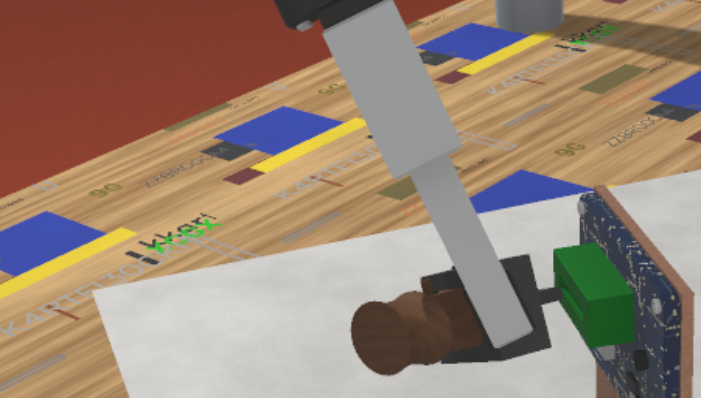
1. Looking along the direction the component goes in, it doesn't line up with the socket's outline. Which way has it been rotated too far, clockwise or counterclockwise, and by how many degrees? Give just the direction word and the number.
counterclockwise 27
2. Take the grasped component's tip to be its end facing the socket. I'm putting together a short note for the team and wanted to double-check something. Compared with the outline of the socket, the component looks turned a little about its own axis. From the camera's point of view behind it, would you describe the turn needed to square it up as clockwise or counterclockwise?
Clockwise
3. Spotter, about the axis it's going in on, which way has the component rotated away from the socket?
Counterclockwise
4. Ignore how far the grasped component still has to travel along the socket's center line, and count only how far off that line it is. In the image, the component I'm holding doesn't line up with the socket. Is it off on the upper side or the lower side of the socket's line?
upper
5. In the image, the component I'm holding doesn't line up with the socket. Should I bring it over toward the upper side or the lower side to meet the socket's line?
lower
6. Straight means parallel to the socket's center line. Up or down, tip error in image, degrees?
Up 5°
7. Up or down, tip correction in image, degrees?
Down 5°
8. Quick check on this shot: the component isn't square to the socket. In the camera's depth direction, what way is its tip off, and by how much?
Away from the camera, 12°
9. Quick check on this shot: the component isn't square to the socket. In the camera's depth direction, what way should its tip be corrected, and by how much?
Toward the camera, 12°
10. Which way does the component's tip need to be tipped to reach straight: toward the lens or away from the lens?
Toward the lens, by 12°.
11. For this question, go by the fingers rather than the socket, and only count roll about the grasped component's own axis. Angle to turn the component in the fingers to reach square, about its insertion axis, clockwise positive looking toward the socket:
+7°
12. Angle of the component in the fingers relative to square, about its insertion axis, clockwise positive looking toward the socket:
-7°
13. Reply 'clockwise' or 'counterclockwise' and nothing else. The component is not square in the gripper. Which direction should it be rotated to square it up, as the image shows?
clockwise
